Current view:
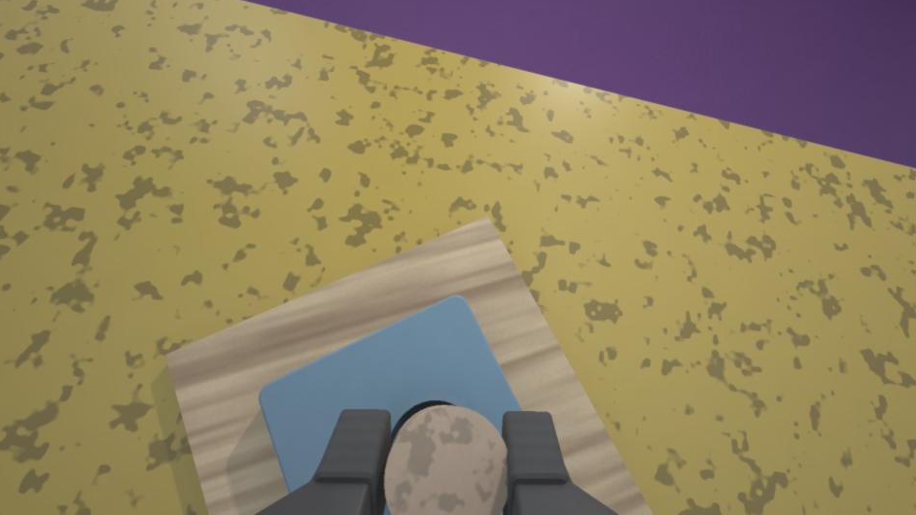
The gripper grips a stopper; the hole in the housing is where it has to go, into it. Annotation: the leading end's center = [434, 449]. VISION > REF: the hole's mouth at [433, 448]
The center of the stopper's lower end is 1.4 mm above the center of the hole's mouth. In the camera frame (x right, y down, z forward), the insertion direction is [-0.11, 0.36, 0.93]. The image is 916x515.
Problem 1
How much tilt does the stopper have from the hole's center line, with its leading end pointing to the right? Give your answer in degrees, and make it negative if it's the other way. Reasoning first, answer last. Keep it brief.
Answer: Leading end at [434, 449]
20 mm back along its center line: [445, 467]
If it were straight, that would be at [435, 462]
The difference has a component of 9.6 px to the right
At about 5.88 px/mm, that's 9.6 / 5.88 = 1.6 mm
Its rear end leans asin(1.6 / 20) = 5° that way, so its leading end points to the left
Final answer: -5
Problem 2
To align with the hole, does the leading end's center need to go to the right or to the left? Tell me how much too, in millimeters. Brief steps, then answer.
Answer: Leading end at [434, 449], hole at [433, 448]
Gap along the axis ≈ 1.4 mm
Pushed straight in, it lands at [434, 448]
Its miss has a component of 0.4 px to the right
Scale that way ≈ 4.61 px/mm
Offset = 0.4 / 4.61 = 0.1 mm
Final answer: left, 0.1 mm
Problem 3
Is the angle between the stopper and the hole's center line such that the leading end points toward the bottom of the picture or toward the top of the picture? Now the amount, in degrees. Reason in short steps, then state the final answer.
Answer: Leading end at [434, 449]
20 mm back along its center line: [445, 467]
If it were straight, that would be at [435, 462]
The difference has a component of 5.1 px toward the bottom of the picture
At about 6.61 px/mm, that's 5.1 / 6.61 = 0.8 mm
Its rear end leans asin(0.8 / 20) = 2° that way, so its leading end points toward the top of the picture
Final answer: up, 2 deg
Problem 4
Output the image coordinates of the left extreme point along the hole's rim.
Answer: [387, 449]
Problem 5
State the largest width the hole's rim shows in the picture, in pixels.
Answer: 102 px
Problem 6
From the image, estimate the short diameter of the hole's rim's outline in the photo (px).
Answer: 90 px
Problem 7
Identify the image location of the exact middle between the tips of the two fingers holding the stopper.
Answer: [446, 442]
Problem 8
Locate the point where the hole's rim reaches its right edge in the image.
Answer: [478, 448]
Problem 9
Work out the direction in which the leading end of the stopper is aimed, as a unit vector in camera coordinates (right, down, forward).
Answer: [-0.19, 0.32, 0.93]
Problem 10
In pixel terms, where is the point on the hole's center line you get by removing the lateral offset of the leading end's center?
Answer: [433, 449]
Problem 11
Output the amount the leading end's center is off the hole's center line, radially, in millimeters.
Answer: 0.1 mm
